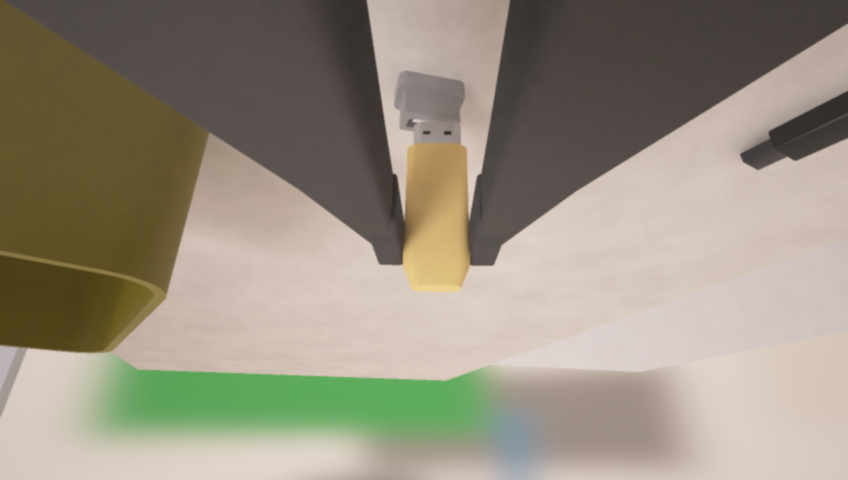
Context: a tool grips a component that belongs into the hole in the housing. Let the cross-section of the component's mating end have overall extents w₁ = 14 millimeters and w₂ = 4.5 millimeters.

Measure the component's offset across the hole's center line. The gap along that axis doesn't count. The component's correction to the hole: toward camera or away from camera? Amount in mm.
Away from camera, 8.6 mm.

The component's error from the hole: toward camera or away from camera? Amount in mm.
Toward camera, 8.6 mm.

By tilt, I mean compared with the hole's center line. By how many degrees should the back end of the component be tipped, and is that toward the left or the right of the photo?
2°, toward the right.

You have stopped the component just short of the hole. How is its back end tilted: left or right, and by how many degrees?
Left, 2°

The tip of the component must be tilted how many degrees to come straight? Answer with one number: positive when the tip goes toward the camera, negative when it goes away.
-3°

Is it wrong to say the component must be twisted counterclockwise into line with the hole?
Yes

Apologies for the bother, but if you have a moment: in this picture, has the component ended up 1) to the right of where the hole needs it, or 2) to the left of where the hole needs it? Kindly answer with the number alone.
1

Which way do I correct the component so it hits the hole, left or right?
left

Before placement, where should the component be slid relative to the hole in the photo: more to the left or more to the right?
It should be slid more to the left.
